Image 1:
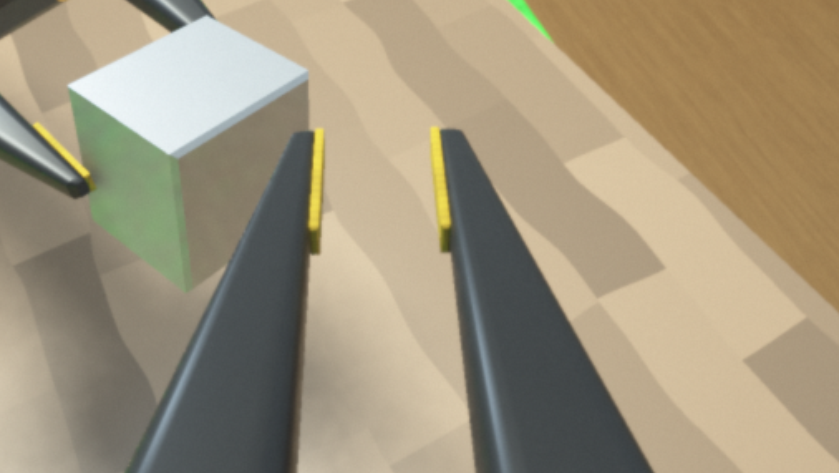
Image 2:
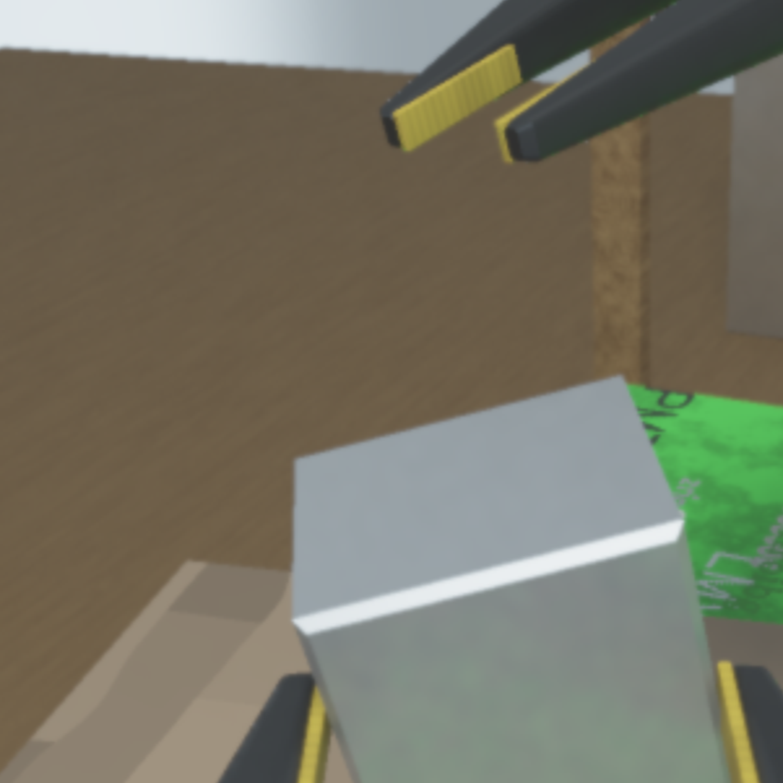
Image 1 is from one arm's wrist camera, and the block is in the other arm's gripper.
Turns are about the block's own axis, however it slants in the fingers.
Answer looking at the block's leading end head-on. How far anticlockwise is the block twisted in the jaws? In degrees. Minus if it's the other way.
-12.1
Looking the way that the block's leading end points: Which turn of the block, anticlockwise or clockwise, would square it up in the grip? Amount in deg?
12.1 deg clockwise
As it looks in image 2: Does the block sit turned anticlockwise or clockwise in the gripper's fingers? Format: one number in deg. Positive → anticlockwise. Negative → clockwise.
12.1
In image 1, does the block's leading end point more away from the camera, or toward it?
toward
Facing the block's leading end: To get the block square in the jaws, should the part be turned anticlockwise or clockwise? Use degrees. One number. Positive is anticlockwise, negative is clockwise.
12.1
